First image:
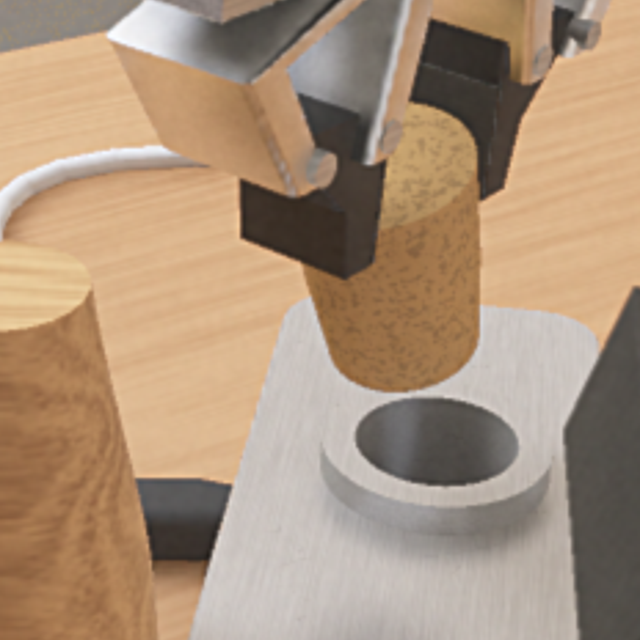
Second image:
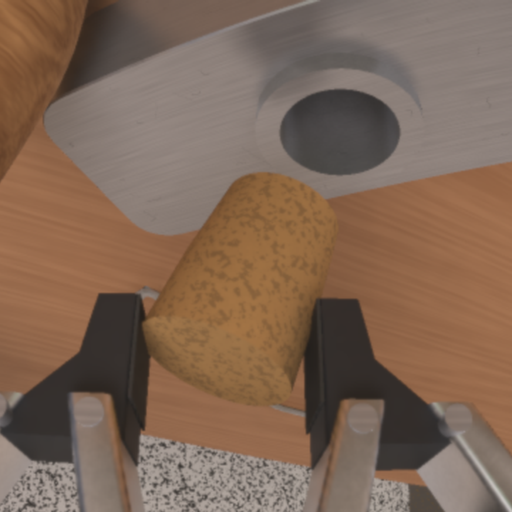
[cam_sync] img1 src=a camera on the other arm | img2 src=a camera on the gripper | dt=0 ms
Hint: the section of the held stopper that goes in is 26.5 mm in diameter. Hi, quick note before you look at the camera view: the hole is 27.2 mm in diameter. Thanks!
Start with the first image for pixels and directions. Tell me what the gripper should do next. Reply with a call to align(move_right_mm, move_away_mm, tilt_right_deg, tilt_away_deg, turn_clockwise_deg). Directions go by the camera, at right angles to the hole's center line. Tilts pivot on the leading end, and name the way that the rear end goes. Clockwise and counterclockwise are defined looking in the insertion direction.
align(6.6, 10.6, 9, 15, 0)
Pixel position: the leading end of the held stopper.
(403, 338)
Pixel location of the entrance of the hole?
(436, 440)
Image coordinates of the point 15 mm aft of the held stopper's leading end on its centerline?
(392, 267)
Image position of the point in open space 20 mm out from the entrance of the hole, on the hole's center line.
(445, 336)
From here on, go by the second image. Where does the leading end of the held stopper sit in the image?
(281, 215)
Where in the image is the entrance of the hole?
(340, 135)
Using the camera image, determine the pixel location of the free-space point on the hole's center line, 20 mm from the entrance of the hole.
(342, 202)
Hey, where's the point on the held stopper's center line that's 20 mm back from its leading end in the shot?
(245, 295)
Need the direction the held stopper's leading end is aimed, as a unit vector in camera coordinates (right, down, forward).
[0.37, -0.82, 0.43]
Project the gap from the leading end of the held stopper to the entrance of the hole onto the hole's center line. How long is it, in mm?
25 mm
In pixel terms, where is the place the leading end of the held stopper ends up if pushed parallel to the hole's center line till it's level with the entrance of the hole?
(284, 128)
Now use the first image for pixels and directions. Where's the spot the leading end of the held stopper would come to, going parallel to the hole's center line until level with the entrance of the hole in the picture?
(393, 472)
